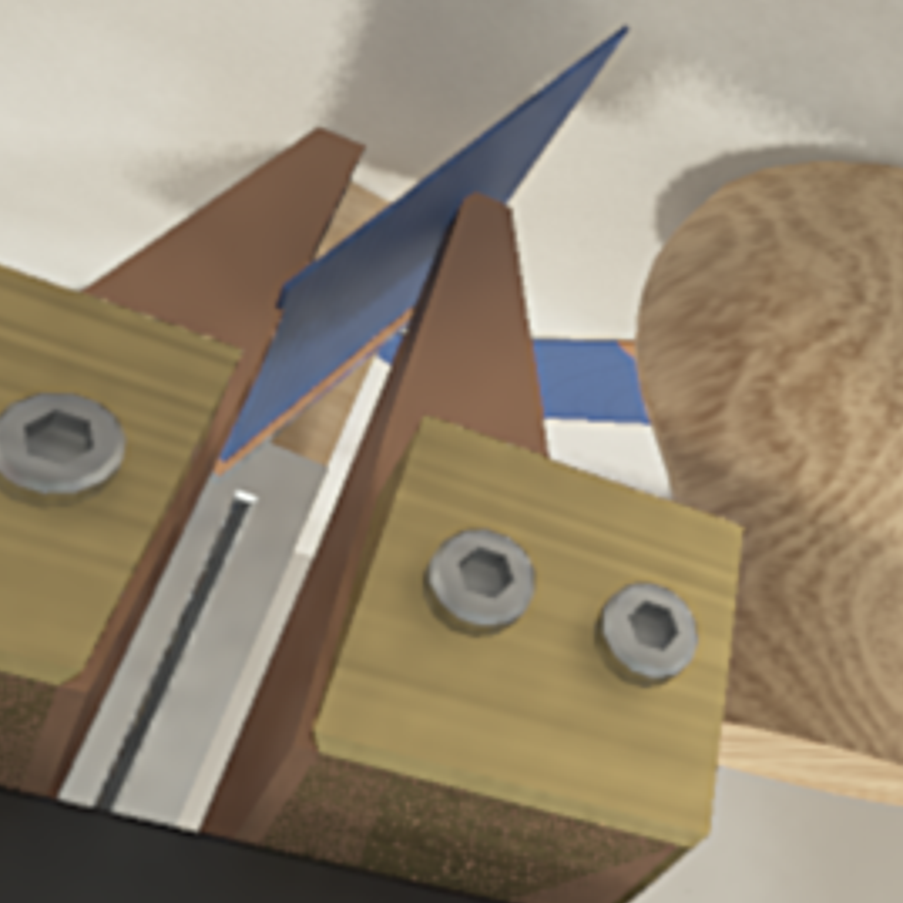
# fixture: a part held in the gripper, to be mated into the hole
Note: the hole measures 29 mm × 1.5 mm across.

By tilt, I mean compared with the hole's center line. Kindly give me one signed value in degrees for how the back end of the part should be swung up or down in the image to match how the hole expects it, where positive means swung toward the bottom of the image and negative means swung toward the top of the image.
+9°

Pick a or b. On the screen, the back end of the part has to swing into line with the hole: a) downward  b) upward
a

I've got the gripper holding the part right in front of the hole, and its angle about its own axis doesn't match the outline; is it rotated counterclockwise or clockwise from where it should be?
It's rotated 26° clockwise from where it should be.

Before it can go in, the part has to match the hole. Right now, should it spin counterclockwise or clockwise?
counterclockwise

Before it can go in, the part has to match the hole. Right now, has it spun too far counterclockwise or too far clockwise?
clockwise

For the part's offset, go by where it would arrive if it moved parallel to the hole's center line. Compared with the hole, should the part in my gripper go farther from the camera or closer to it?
It should go closer to the camera.

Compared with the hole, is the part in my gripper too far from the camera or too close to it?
It's too far from the camera.

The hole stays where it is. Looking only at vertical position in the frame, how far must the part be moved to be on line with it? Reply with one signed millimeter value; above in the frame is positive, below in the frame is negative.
-22.5 mm

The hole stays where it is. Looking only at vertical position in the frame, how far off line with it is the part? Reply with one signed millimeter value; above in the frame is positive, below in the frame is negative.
+22.5 mm

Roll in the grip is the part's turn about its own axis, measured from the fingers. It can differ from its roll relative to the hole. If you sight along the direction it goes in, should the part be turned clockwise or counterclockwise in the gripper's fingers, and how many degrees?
Counterclockwise, 26 degrees

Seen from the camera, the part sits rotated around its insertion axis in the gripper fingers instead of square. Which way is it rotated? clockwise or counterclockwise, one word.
clockwise

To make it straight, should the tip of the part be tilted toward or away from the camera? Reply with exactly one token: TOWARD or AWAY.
TOWARD

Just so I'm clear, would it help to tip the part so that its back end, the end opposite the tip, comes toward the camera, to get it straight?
No
